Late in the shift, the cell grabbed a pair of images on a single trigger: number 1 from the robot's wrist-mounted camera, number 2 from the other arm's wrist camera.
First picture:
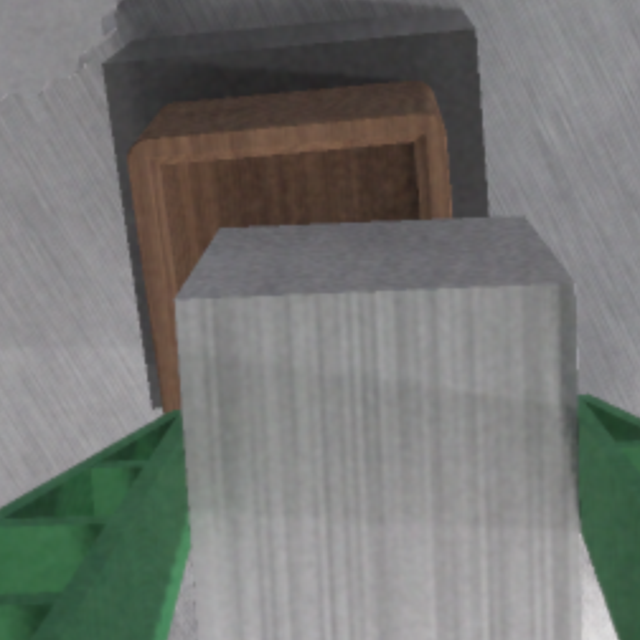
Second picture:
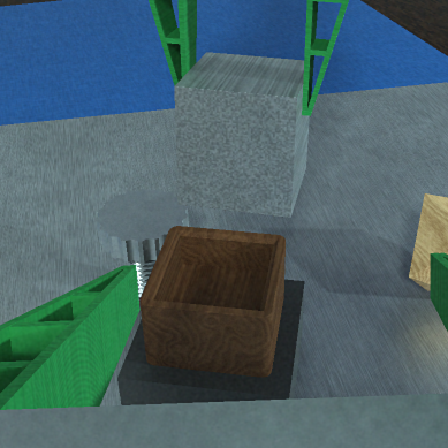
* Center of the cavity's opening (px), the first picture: [300, 277]
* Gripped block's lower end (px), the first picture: [378, 368]
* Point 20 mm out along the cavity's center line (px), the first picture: [295, 314]
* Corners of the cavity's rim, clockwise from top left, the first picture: [159, 167], [414, 144], [435, 383], [191, 404]
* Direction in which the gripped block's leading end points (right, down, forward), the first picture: [0.01, -0.16, 0.99]
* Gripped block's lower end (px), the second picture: [245, 185]
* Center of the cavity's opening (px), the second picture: [216, 267]
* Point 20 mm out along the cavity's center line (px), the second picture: [215, 230]
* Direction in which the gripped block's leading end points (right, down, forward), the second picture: [-0.03, 0.90, 0.44]
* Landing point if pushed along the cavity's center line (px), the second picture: [246, 271]
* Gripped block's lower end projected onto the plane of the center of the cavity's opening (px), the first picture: [374, 276]
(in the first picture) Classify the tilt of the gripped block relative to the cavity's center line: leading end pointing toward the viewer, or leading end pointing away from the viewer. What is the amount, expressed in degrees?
6° away
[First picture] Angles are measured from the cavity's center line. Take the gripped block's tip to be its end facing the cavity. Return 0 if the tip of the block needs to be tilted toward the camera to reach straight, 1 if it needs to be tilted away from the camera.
0
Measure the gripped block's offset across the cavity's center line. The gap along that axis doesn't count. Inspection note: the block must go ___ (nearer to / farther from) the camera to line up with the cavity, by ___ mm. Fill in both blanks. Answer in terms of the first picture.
Farther from, 0.9 mm
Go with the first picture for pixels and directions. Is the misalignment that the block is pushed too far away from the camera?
No
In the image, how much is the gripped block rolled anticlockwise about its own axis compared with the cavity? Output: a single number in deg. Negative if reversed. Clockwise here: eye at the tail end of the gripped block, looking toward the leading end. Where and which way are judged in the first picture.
-3
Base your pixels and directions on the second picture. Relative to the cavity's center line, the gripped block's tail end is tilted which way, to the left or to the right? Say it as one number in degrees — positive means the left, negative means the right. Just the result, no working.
-1
